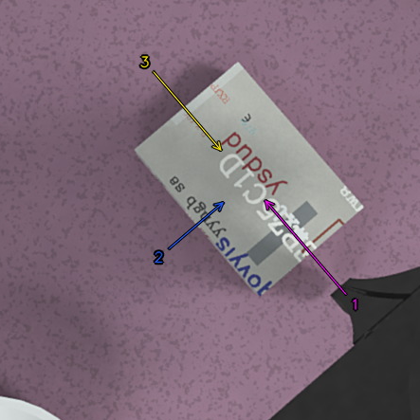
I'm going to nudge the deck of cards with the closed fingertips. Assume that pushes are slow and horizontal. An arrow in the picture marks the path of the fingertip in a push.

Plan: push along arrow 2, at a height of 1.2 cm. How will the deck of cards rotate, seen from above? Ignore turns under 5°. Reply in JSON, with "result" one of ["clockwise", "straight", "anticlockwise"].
{"result": "straight"}
